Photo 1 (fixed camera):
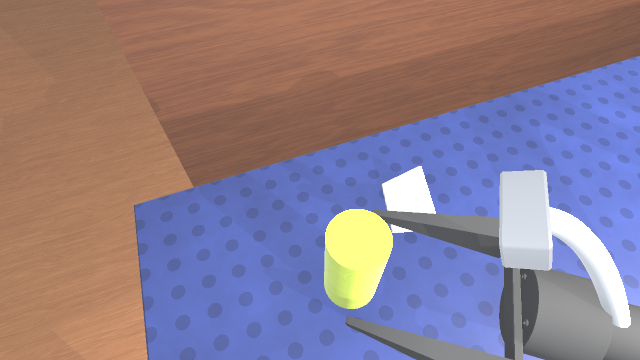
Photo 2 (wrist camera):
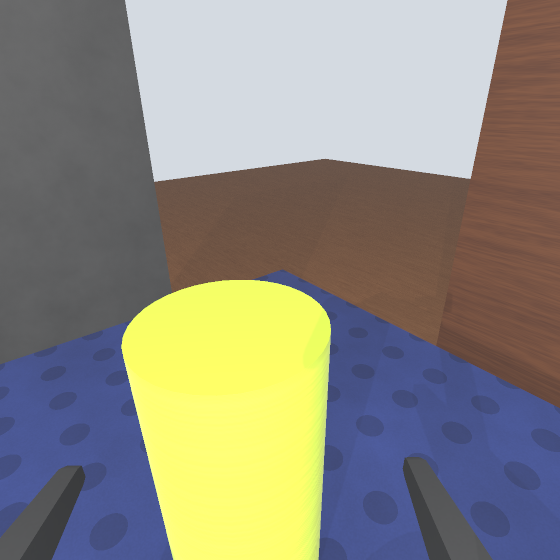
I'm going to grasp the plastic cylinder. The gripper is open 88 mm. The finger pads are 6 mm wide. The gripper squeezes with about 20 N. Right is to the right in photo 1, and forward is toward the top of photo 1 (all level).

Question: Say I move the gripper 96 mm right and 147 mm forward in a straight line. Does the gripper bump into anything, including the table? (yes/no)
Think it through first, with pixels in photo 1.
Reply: Path of the gripper's tip: (359, 262) to (442, 127)
Height above the table: 48 mm to 48 mm
After 24 mm, a finger hits the plastic cylinder at (363, 289).
Answer: yes
